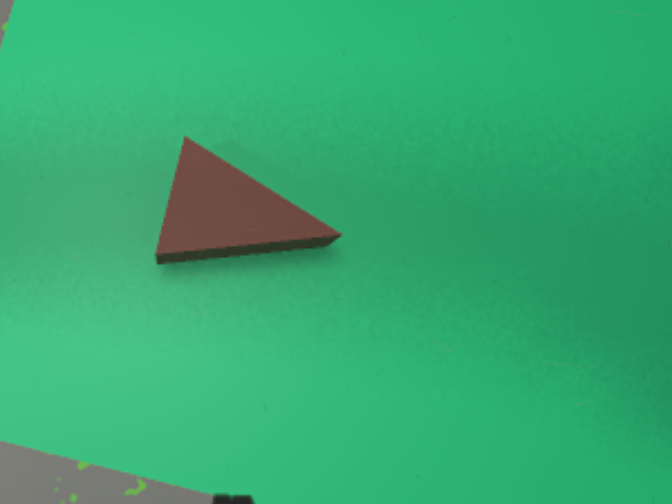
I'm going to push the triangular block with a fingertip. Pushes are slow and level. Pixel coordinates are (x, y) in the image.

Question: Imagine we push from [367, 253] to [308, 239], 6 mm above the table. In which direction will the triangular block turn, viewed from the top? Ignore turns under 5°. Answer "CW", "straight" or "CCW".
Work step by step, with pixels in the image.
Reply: In the image, it goes mostly left.
The center of mass is at [224, 215]. Projected to the push's height, it's at [223, 219].
The push's line passes through the center of mass.
Pushing left, through the center of mass, slides it with almost no turn.
Answer: straight
